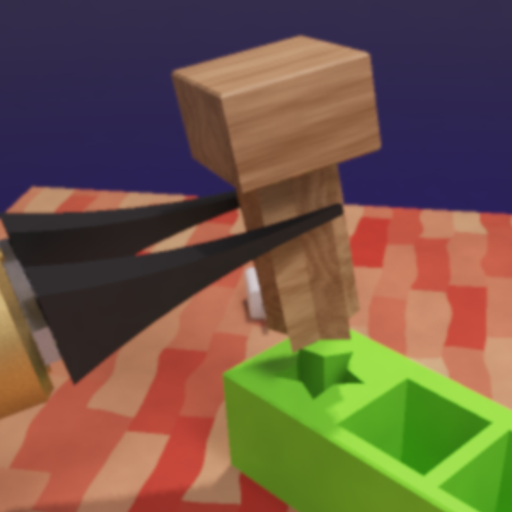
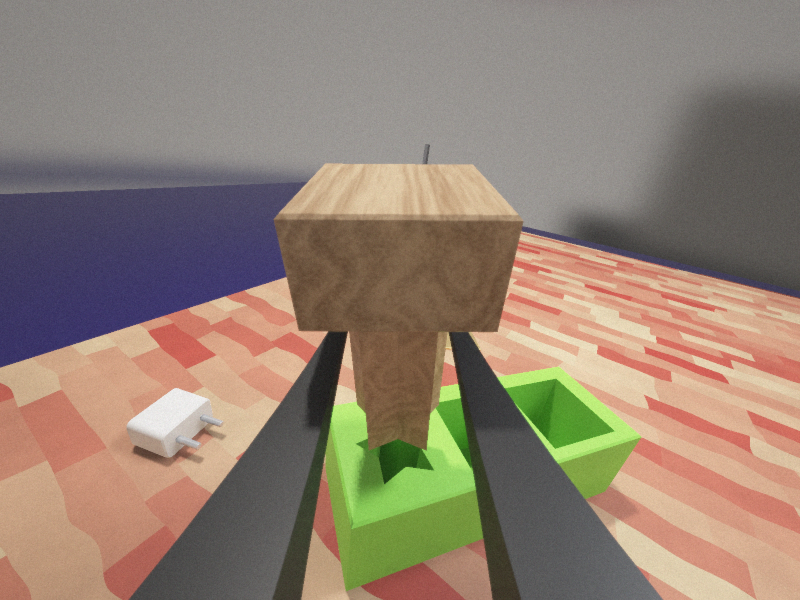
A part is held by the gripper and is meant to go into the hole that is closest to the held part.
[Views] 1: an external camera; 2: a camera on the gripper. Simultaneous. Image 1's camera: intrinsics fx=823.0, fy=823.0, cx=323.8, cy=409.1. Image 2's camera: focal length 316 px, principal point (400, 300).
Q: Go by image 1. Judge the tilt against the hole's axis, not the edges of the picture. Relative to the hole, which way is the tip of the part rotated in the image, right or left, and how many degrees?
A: Right, 9 degrees
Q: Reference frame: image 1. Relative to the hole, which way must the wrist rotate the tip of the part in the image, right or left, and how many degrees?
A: Left, 9 degrees
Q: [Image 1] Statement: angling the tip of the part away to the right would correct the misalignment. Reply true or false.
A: false
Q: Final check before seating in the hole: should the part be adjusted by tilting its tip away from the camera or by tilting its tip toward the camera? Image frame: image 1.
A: It should be adjusted by tilting its tip 3° away from the camera.
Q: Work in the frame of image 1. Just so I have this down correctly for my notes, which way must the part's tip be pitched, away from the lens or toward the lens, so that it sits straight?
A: Away
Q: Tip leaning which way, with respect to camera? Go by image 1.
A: Toward the camera.
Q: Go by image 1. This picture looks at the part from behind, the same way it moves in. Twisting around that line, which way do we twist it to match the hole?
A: Counterclockwise.
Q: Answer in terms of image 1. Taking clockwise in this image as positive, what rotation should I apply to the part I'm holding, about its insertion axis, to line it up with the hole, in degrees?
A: -19°
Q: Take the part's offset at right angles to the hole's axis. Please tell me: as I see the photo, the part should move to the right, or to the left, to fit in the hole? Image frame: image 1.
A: To the right
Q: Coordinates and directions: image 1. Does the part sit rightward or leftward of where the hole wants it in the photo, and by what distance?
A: Leftward, 2 mm
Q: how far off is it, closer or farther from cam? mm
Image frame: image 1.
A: farther, 2 mm
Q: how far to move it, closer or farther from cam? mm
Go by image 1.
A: closer, 2 mm
